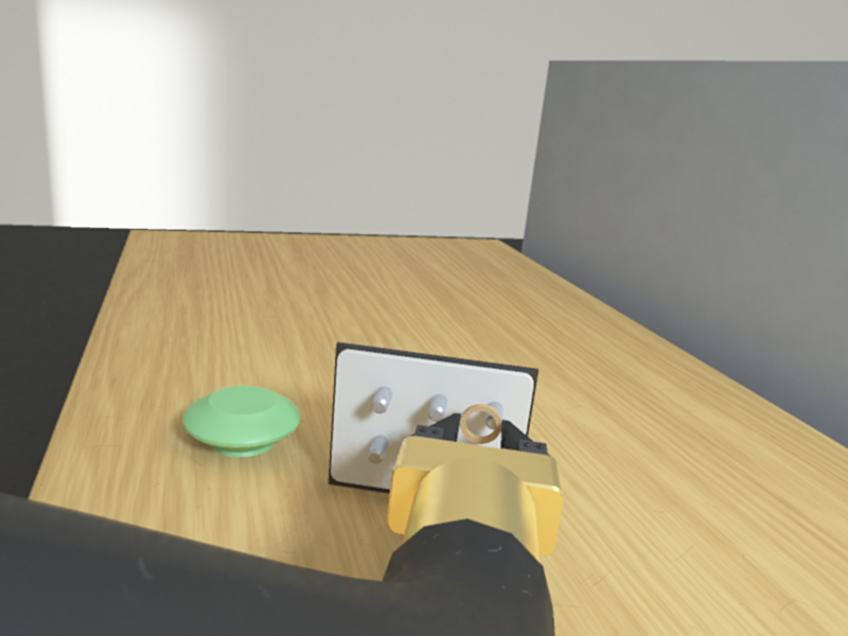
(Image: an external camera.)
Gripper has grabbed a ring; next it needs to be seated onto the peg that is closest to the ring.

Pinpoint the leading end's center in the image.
(481, 422)
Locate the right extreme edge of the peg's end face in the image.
(499, 424)
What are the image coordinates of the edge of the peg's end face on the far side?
(493, 428)
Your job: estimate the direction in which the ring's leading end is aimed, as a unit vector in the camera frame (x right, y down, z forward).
[0.13, -0.31, 0.94]
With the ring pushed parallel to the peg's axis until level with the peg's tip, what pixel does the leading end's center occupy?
(481, 422)
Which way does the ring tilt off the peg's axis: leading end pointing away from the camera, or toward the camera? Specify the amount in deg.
0 deg
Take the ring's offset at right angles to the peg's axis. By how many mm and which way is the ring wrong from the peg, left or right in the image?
9.4 mm left
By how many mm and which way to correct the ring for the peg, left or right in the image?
9.4 mm right
